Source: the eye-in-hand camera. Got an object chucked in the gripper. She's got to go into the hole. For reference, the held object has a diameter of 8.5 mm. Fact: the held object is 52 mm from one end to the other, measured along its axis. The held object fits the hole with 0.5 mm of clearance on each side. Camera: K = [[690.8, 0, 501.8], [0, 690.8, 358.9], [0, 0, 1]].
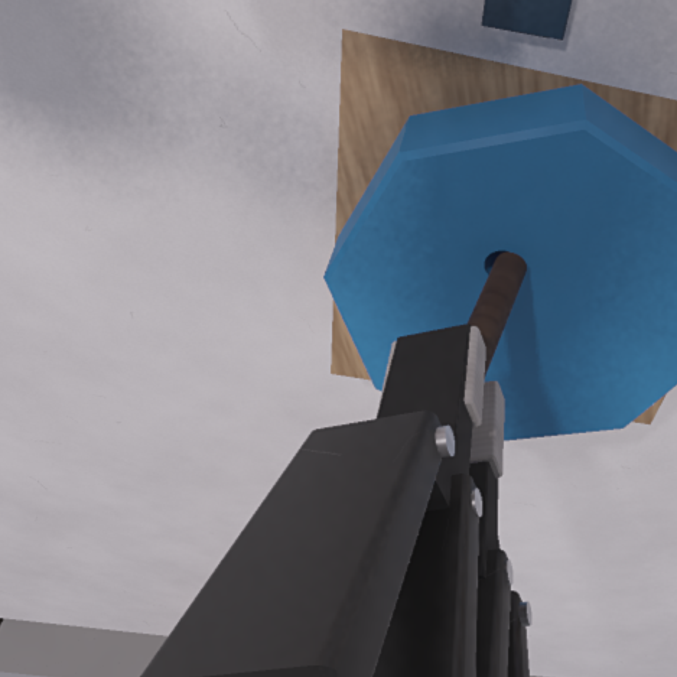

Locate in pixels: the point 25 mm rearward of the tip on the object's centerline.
(485, 327)

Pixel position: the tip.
(511, 264)

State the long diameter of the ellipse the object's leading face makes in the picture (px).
29 px

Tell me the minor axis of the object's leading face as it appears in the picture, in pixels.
23 px

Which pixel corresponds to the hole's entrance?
(502, 265)

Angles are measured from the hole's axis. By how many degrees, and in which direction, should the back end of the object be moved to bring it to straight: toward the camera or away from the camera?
2°, toward the camera

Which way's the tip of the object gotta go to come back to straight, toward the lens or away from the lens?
Away

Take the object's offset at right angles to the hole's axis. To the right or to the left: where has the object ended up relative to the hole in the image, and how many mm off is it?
To the right, 2.5 mm

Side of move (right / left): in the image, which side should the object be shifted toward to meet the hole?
Left

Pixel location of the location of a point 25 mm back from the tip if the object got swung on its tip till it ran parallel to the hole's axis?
(508, 328)

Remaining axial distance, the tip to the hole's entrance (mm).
1.0 mm

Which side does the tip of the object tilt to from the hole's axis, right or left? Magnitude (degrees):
Right, 13°

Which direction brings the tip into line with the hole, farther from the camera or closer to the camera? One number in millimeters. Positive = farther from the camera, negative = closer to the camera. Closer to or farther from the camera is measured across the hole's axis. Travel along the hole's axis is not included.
1.1

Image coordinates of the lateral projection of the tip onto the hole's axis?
(501, 267)

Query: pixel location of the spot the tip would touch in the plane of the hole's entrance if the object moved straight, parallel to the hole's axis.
(511, 262)

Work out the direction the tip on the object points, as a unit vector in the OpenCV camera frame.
[0.26, -0.68, 0.69]

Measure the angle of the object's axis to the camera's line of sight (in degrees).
39°

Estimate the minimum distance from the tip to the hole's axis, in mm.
2.7 mm
